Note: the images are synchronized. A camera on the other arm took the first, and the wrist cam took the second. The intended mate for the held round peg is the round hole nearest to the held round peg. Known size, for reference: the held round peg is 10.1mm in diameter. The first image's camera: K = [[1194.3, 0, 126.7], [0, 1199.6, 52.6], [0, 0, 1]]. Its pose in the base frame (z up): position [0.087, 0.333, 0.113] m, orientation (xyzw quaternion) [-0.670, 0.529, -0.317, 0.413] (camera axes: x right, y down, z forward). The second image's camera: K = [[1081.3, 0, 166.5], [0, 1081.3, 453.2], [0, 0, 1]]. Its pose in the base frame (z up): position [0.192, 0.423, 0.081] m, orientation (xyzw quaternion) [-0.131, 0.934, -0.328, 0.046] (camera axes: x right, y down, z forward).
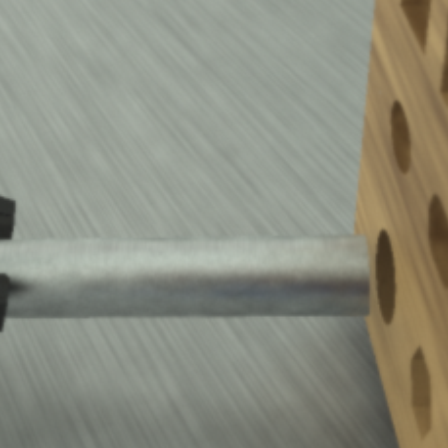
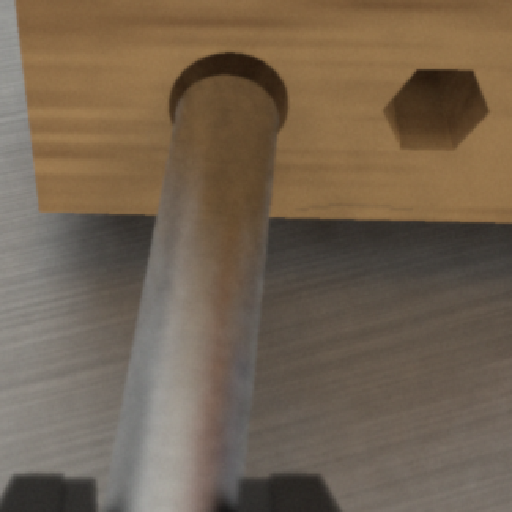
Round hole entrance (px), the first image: (385, 276)
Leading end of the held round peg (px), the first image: (366, 275)
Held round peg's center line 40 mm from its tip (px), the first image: (53, 278)
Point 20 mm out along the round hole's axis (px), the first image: (226, 278)
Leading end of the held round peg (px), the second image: (227, 119)
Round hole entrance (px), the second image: (228, 107)
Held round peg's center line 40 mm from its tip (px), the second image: (179, 453)
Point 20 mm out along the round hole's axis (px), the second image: (228, 239)
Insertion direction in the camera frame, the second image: [0.04, -0.78, 0.63]
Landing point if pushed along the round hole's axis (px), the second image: (227, 105)
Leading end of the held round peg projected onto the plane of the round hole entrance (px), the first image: (385, 274)
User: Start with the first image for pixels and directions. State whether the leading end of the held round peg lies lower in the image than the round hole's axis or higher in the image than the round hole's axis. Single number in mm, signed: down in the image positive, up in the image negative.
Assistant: -0.2
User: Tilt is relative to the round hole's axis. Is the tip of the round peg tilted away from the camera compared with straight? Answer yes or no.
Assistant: no
